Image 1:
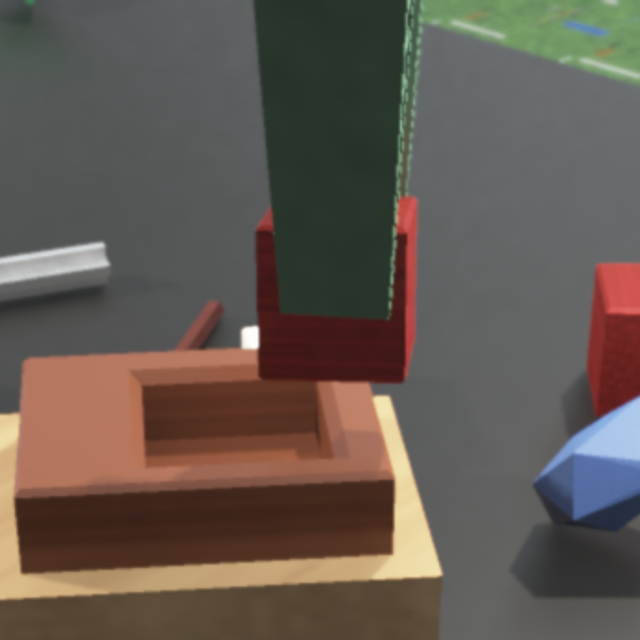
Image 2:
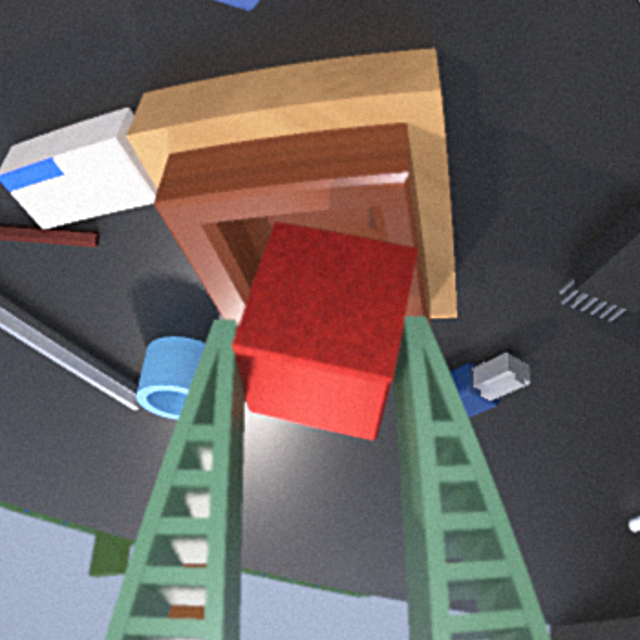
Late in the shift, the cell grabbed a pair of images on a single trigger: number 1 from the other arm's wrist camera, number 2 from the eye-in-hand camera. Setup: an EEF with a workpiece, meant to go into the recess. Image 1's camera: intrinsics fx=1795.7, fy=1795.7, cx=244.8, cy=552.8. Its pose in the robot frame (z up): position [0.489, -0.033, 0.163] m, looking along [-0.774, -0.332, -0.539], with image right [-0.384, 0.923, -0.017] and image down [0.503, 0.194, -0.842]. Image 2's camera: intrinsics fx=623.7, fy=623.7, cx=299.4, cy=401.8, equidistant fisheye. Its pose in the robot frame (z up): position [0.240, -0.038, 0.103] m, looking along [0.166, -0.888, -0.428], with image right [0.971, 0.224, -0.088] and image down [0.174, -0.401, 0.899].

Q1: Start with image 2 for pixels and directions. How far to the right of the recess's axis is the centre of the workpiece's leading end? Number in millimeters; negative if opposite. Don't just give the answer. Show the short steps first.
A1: Leading end at (344, 273), recess at (308, 270)
Gap along the axis ≈ 13.3 mm
Pushed straight in, it lands at (348, 213)
Its miss has a component of 34.3 px right
Scale that way ≈ 5.45 px/mm
Offset = 34.3 / 5.45 = 6.3 mm
Answer: 6.3
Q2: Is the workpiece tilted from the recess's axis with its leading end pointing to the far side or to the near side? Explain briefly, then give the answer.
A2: Leading end at (344, 273)
20 mm back along its center line: (315, 382)
If it were straight, that would be at (337, 383)
The difference has a component of 2.1 px to the far side
At about 3.18 px/mm, that's 2.1 / 3.18 = 0.7 mm
Its tail end leans asin(0.7 / 20) = 2° that way, so its leading end points to the near side
Answer: near side
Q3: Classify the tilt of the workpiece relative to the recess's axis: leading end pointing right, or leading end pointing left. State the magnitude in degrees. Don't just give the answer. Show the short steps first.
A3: Leading end at (344, 273)
20 mm back along its center line: (315, 382)
If it were straight, that would be at (337, 383)
The difference has a component of 22.0 px left
At about 6.92 px/mm, that's 22.0 / 6.92 = 3.2 mm
Its tail end leans asin(3.2 / 20) = 9° that way, so its leading end points right
Answer: 9 deg right
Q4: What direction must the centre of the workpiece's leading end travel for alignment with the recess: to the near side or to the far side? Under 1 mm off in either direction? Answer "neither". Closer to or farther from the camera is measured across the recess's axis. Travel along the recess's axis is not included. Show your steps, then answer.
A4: Image 2: leading end at (344, 273), recess at (308, 270)
Image 1: leading end at (338, 361), recess at (234, 411)
Let g be the gap along the axis, d the offset away from image 2's camera, and s the offset to the right in image 2
s ≈ 6.3 mm
In image 2 it looks -0.2 mm out along the axis: 0.79 g + 0.61 d - 0.02 s = -0.2
In image 1 it looks 15.9 mm across the axis (right is positive): -0.98 d - 0.2 s = 15.9
Solving: g = 13.4 mm, d = -17.5 mm
Answer: far side
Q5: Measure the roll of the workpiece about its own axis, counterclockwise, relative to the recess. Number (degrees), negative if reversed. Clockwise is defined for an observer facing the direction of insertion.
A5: -12
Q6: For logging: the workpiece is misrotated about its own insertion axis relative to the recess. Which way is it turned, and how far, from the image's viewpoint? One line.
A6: clockwise 12 degrees
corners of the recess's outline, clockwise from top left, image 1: (140, 374), (316, 366), (335, 452), (144, 461)
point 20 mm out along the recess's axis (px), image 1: (231, 296)
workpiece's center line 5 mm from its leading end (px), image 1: (338, 329)
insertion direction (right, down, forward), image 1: [0.02, 0.84, 0.54]
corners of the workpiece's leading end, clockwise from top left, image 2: (280, 221), (413, 247), (398, 318), (286, 295)
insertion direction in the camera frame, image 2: [0.09, -0.90, 0.43]
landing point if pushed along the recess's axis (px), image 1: (337, 439)
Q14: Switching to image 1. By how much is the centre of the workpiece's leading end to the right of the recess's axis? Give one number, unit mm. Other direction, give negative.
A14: 16.2
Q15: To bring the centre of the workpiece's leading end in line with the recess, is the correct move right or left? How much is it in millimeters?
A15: 16.2 mm left
